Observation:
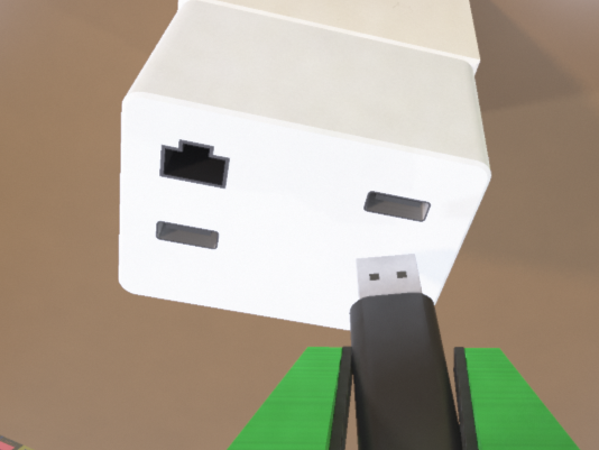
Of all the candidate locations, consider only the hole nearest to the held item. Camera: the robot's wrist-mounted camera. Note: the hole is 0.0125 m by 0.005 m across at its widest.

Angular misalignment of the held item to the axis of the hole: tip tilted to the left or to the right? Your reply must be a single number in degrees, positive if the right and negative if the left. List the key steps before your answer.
Tip at [385, 263]
30 mm back along its center line: [403, 394]
If it were straight, that would be at [381, 401]
The difference has a component of 21.1 px to the right
At about 6.11 px/mm, that's 21.1 / 6.11 = 3.5 mm
Its rear end leans asin(3.5 / 30) = 7° that way, so its tip points to the left
Answer: -7

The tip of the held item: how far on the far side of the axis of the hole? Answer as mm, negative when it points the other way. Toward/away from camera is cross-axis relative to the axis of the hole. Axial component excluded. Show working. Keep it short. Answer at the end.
Tip at [385, 263], hole at [397, 206]
Gap along the axis ≈ 9.8 mm
Pushed straight in, it lands at [386, 228]
Its miss has a component of 22.0 px further from the camera
Scale that way ≈ 3.47 px/mm
Offset = 22.0 / 3.47 = 6.3 mm
Answer: 6.3

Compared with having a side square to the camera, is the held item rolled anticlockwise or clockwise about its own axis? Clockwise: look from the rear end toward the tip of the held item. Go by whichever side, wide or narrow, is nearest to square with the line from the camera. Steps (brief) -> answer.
Across its tip, its midline runs from [355, 265] to [415, 260]
Square to the camera, that would run from [355, 267] to [415, 258]
So it's rolled about 5° clockwise
Answer: clockwise

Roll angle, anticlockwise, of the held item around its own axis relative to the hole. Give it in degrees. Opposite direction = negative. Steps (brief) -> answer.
Across its tip, its midline runs from [355, 265] to [415, 260]
Matched to the hole, that would run from [356, 260] to [414, 266]
So it's rolled about 15° anticlockwise
Answer: 15

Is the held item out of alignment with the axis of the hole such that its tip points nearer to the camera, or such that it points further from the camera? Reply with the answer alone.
further

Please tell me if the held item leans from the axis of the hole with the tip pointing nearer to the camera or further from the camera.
further

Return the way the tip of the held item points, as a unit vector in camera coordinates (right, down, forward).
[-0.10, -0.53, 0.84]
